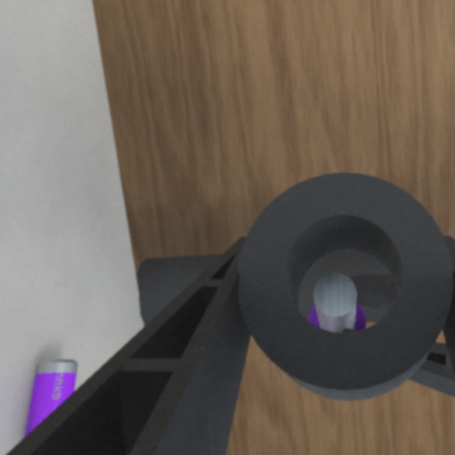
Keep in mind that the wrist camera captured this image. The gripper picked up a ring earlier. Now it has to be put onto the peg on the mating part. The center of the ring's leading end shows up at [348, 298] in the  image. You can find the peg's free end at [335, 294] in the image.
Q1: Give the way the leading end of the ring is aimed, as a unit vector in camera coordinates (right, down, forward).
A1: [0.09, 0.52, 0.85]
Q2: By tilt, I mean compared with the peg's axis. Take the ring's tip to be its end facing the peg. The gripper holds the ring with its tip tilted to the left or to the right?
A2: The tip is tilted to the right.
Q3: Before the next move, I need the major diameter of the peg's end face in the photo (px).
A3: 44 px
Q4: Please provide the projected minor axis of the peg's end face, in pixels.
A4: 43 px
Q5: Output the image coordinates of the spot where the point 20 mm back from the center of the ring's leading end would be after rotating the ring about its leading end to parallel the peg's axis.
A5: [348, 271]
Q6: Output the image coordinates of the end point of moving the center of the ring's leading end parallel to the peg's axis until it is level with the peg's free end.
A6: [347, 307]
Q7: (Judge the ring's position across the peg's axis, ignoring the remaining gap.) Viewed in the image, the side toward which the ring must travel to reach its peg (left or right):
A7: Left
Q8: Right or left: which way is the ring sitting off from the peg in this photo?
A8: right
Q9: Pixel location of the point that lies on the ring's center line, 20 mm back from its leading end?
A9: [343, 271]
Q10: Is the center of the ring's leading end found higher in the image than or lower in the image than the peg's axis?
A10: lower
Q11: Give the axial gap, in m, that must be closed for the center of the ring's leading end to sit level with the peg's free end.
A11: Can't tell exactly from nearly end-on: about 0.0020 to 0.0160 m. A side view would settle it.
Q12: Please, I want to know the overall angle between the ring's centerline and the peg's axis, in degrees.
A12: 2°
